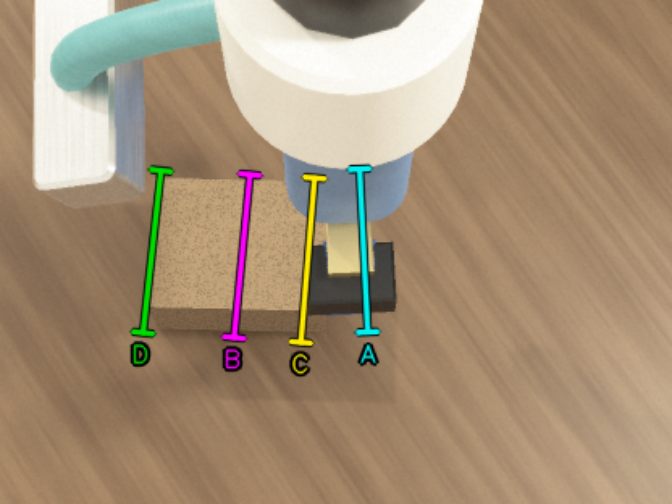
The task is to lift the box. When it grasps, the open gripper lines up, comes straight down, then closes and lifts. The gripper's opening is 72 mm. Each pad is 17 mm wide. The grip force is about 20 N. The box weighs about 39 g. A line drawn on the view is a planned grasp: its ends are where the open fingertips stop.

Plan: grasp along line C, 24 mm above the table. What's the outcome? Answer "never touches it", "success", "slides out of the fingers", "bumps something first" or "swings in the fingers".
success
